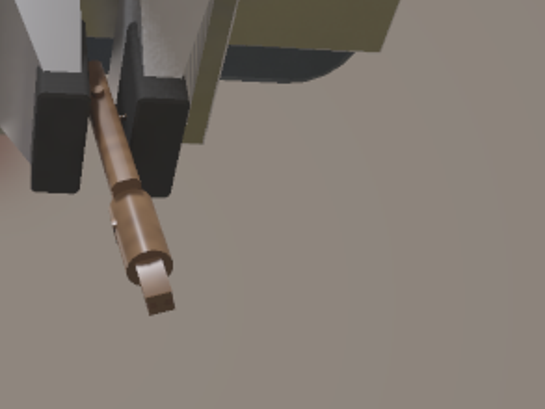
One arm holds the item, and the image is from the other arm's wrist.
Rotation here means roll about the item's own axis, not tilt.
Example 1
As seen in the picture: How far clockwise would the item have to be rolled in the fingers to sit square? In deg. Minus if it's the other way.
17
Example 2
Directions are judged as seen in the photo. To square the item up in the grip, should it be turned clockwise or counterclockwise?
clockwise
